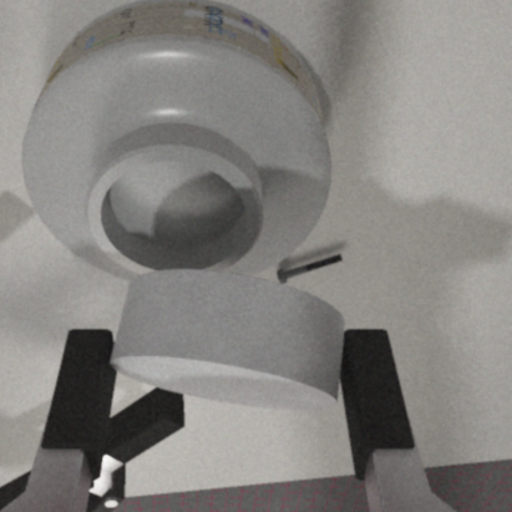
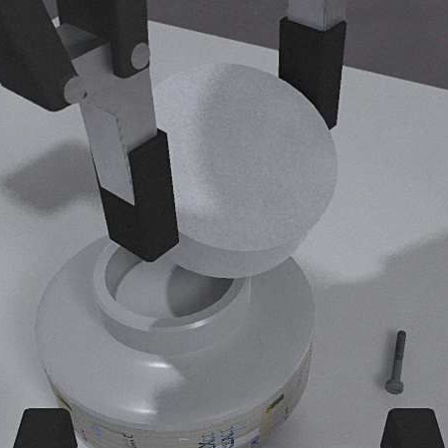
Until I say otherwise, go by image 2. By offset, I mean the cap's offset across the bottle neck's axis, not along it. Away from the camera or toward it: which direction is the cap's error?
Away from the camera.

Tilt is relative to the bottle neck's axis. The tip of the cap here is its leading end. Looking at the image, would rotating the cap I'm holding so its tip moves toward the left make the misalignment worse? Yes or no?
Yes

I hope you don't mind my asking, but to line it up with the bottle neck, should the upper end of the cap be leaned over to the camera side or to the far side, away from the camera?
Far side

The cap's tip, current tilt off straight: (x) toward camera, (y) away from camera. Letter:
y

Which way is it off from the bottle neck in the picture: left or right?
Right

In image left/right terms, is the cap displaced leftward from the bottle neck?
No

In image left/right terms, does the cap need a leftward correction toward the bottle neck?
Yes
